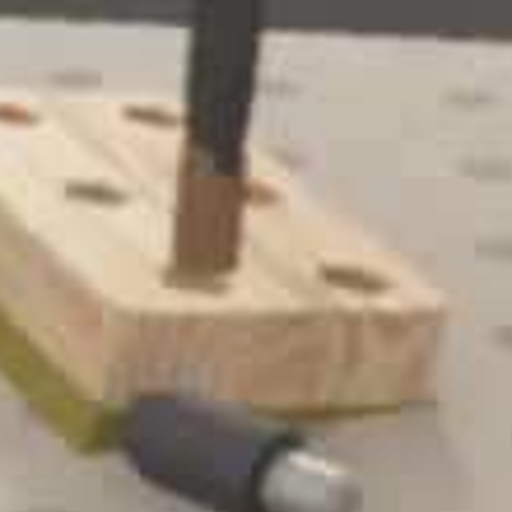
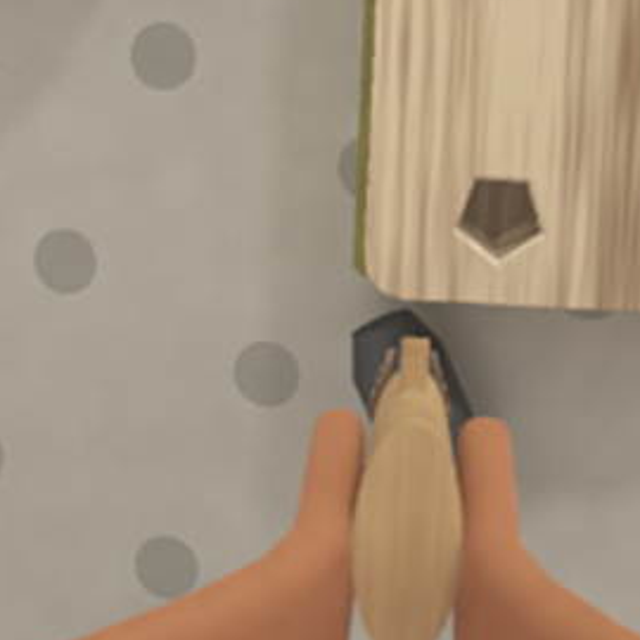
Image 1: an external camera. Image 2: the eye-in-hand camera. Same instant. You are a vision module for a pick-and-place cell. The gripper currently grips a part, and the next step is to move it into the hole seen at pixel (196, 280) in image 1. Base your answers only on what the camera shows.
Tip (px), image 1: [200, 271]
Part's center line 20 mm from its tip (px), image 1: [214, 140]
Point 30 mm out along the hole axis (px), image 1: [229, 101]
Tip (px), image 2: [410, 383]
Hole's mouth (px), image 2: [500, 217]
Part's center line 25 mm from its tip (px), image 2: [410, 410]
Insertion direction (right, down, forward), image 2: [0.05, -0.10, 0.99]
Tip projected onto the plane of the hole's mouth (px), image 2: [411, 362]
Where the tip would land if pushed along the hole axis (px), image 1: [188, 335]
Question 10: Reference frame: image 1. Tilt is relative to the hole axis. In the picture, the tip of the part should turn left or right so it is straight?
left
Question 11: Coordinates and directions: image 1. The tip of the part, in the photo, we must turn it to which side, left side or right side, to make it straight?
left
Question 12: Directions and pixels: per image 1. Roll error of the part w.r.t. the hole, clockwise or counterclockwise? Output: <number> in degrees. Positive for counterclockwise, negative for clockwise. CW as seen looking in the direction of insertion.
0
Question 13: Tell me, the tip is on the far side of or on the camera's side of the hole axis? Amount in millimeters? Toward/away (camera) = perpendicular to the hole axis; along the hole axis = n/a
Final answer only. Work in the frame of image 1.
Camera's side, 26.3 mm
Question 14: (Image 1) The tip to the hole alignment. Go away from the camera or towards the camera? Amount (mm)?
Away, 26.3 mm
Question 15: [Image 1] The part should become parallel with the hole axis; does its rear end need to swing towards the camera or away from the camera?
Towards
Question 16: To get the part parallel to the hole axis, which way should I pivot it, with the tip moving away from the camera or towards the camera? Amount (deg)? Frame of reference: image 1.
Away, 9°
